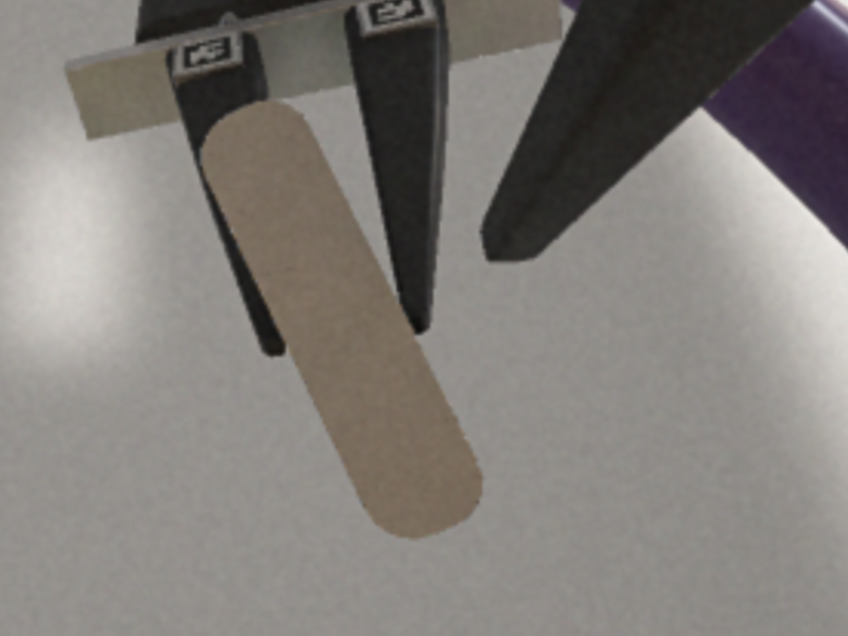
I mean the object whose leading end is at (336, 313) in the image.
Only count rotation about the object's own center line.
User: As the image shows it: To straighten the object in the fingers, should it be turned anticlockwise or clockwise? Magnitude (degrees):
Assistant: clockwise, 16°
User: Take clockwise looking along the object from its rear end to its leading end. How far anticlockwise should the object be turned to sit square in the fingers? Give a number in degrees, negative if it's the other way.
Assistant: 16
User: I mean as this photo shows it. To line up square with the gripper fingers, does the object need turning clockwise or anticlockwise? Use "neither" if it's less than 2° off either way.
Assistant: clockwise
